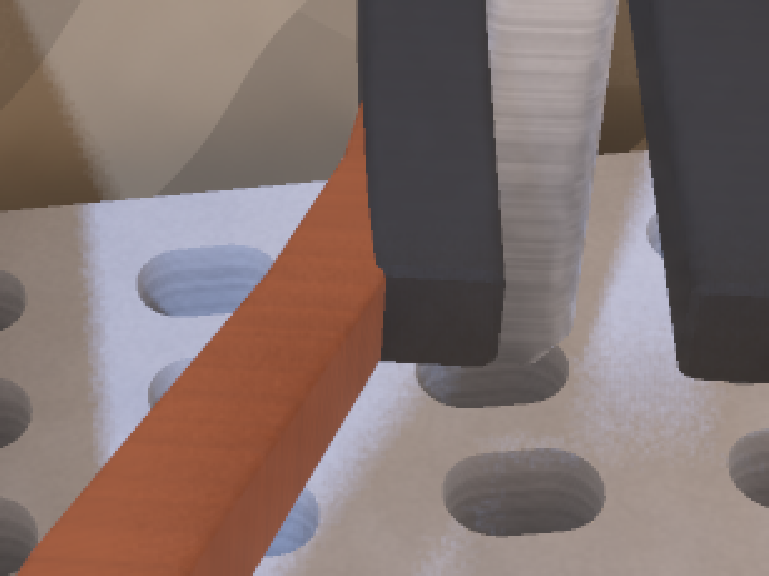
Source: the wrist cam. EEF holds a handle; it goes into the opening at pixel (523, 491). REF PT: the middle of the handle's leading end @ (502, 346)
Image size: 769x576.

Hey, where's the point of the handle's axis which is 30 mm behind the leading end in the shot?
(532, 83)

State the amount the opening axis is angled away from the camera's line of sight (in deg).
41°

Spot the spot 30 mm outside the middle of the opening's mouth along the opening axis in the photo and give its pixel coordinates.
(526, 226)

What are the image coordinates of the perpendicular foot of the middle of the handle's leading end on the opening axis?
(524, 395)

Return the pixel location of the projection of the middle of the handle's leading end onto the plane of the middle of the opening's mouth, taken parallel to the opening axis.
(502, 442)

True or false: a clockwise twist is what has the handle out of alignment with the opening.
True

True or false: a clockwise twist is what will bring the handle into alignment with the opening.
False

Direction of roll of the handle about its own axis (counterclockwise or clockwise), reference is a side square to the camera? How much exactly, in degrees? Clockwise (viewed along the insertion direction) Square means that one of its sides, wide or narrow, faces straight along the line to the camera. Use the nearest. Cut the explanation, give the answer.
Counterclockwise, 8°

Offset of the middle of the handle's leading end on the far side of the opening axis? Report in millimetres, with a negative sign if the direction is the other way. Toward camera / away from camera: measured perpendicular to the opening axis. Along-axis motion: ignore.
+5

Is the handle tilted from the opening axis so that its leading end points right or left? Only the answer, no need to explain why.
Left

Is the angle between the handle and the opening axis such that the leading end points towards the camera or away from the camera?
Away

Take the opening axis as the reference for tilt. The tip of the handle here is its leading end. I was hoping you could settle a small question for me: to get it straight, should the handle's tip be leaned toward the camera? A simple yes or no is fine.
Yes

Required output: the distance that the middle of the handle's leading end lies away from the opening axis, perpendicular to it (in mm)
5 mm
